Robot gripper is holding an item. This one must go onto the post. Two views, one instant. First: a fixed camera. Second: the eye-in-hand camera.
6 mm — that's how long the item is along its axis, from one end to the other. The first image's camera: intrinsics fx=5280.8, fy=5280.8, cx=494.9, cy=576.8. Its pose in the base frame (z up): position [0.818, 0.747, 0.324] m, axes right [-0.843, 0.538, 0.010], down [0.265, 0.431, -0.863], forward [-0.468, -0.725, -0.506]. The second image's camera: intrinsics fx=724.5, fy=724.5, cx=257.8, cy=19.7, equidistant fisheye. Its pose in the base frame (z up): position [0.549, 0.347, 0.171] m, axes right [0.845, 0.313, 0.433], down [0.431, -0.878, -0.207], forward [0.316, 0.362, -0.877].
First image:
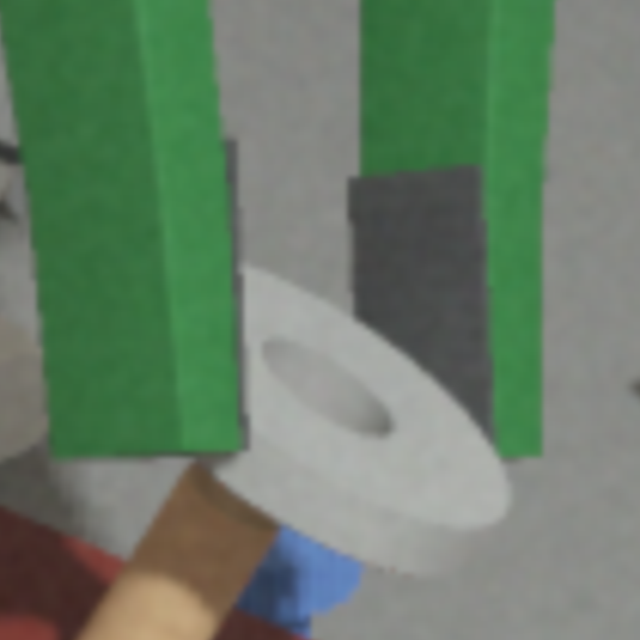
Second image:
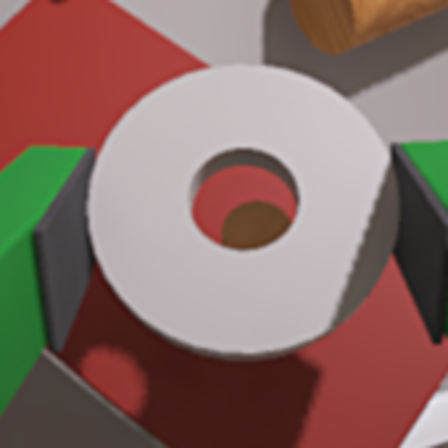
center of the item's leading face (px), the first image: (292, 438)
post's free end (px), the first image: (234, 496)
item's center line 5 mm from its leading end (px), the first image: (319, 398)
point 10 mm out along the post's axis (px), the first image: (287, 414)
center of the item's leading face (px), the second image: (243, 214)
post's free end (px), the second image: (257, 234)
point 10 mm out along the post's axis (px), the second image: (258, 214)
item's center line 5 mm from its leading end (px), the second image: (243, 201)
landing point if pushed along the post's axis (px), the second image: (244, 229)
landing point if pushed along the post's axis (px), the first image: (251, 501)

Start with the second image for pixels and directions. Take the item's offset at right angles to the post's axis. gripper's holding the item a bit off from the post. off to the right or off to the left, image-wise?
to the left

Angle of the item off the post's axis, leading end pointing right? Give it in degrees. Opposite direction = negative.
0

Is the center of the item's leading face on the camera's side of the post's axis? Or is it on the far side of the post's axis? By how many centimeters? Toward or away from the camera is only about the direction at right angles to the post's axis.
far side, 0.08 cm

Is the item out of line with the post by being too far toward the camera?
No

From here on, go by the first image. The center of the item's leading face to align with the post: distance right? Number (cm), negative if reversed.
-0.17

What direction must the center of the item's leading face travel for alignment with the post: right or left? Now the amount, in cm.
left, 0.17 cm
